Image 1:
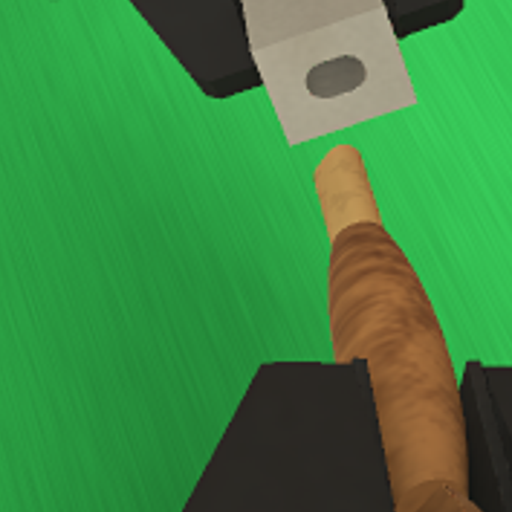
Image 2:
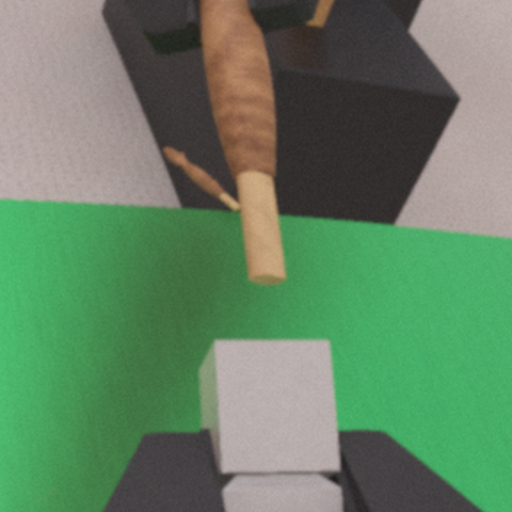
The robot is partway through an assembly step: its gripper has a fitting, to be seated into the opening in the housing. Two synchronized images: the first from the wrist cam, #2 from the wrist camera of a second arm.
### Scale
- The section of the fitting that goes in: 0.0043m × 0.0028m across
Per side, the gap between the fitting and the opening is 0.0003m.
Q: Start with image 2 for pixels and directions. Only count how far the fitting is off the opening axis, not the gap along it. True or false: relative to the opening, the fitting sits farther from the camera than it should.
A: True
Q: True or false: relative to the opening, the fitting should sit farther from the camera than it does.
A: False
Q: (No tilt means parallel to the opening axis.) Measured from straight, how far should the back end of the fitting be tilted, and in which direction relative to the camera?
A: 4°, away from the camera
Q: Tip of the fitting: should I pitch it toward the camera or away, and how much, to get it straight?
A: Toward, 4°
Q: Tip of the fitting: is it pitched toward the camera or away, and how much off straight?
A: Away, 4°
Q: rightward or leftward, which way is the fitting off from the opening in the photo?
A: rightward
